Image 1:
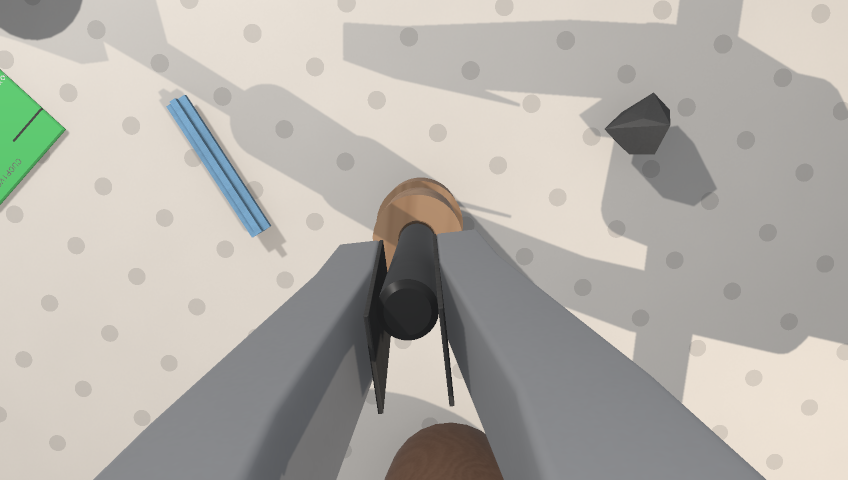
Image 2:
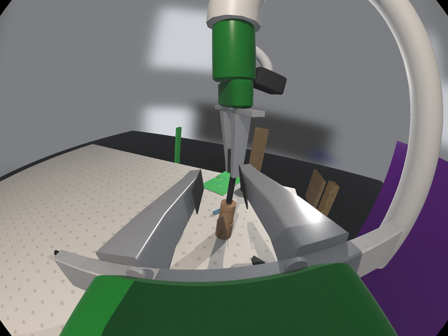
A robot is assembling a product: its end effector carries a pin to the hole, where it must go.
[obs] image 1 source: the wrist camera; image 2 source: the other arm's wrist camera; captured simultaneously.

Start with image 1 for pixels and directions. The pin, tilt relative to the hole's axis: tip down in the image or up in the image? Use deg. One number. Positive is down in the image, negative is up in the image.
0
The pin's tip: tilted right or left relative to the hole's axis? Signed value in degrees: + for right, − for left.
0
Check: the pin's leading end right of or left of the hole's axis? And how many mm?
Left, 0.1 mm
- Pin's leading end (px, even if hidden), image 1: (417, 240)
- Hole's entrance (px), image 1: (417, 239)
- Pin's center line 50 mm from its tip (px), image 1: (412, 278)
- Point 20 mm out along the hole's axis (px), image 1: (416, 251)
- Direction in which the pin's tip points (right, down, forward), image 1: [0.01, -0.13, 0.99]
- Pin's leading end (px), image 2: (228, 201)
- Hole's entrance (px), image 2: (228, 202)
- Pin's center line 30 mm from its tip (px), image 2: (231, 184)
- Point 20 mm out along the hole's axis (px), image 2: (230, 191)
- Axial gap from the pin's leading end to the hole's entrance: 2.0 mm
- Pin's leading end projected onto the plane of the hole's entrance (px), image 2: (228, 202)
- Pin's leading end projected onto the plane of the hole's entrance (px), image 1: (417, 239)
